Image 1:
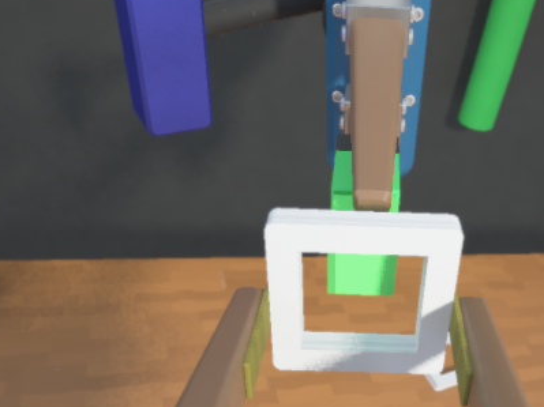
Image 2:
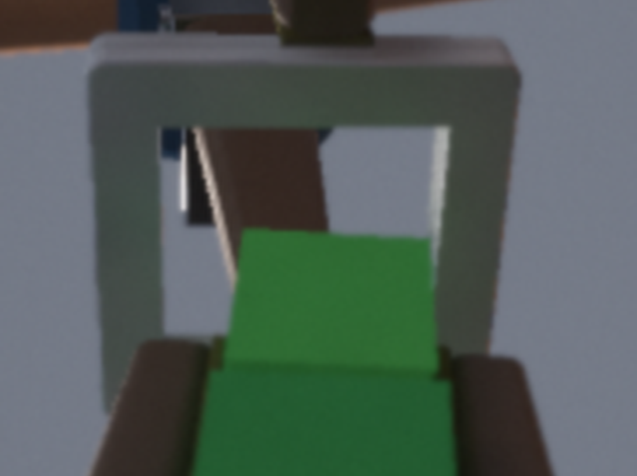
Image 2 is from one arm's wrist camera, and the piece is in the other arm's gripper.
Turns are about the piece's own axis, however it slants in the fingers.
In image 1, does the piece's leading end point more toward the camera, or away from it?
away
